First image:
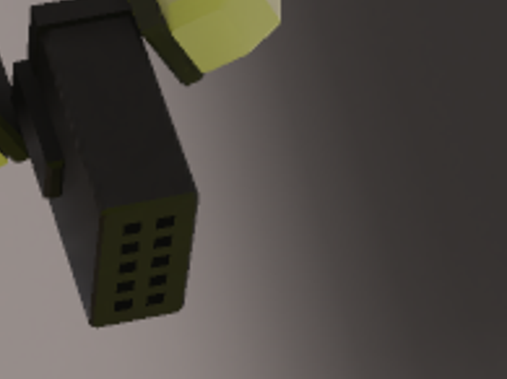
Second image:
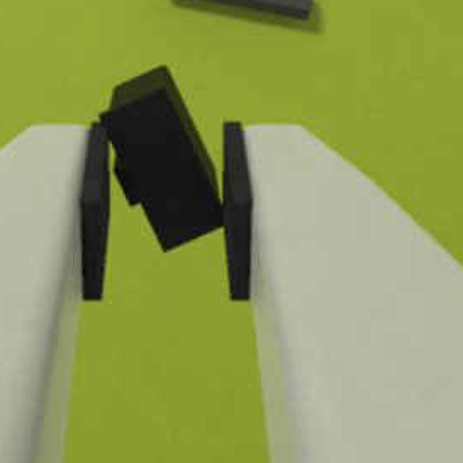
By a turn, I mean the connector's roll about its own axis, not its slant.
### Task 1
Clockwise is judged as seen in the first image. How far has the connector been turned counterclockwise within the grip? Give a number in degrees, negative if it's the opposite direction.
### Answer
-25

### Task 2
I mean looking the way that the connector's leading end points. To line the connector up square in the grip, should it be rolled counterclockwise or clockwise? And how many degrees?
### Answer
clockwise, 25°

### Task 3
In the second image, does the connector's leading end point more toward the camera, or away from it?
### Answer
away
